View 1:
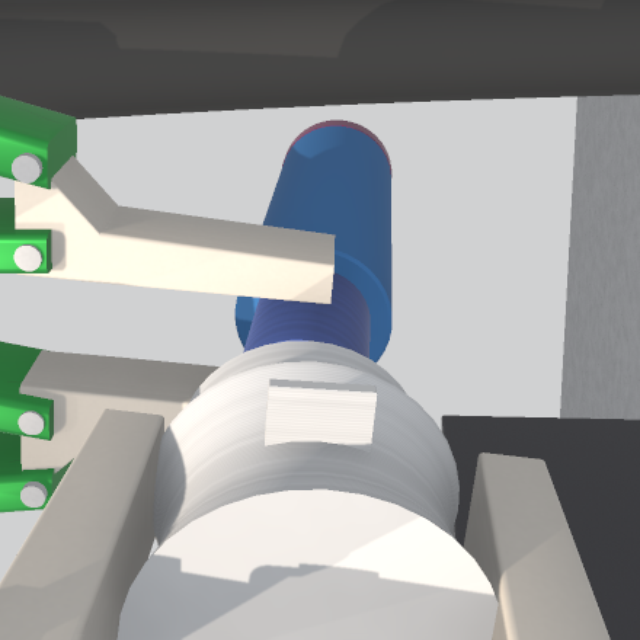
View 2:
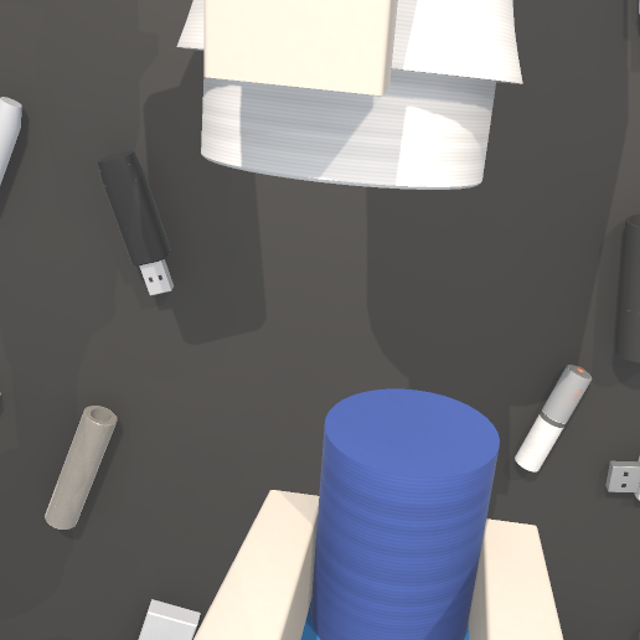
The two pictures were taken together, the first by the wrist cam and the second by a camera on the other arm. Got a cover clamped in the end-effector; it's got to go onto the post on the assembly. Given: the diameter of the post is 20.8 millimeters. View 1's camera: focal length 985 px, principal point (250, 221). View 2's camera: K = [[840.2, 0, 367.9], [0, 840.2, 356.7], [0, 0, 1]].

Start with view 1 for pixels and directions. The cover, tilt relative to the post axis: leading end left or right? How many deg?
left, 6.4°
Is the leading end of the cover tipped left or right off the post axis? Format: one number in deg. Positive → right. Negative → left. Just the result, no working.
-6.4
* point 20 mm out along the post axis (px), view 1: (287, 475)
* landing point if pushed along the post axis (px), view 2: (324, 411)
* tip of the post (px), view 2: (412, 429)
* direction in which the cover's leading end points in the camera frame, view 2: [-0.10, 0.94, 0.32]
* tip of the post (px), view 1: (299, 400)
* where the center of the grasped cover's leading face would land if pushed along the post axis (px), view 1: (316, 339)
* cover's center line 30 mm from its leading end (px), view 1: (308, 629)
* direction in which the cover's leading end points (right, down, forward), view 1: [0.02, -0.35, 0.94]
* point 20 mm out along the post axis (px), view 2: (432, 269)
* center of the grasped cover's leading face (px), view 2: (342, 167)
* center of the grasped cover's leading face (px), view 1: (299, 448)
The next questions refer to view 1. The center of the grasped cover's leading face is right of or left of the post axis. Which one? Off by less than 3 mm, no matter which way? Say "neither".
neither
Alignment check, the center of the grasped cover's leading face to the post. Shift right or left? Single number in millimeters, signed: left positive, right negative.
1.0
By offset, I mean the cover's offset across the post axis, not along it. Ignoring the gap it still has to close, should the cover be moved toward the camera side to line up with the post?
No
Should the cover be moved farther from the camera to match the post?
Yes
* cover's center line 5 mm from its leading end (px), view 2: (347, 119)
